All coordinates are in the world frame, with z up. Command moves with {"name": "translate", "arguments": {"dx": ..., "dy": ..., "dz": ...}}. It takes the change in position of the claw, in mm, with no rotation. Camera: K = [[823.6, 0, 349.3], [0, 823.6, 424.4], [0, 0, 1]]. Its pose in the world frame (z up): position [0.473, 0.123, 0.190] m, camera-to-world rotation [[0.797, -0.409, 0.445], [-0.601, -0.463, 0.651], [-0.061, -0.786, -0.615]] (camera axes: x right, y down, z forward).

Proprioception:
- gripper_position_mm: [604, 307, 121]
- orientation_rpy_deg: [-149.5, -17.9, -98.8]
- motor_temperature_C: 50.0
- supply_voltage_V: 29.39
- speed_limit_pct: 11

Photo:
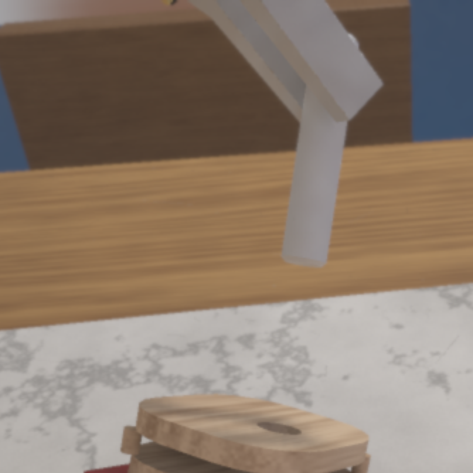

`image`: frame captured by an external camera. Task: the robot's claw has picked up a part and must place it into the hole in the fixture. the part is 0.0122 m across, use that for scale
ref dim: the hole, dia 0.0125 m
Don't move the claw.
{"name": "translate", "arguments": {"dx": 0, "dy": 0, "dz": 0}}
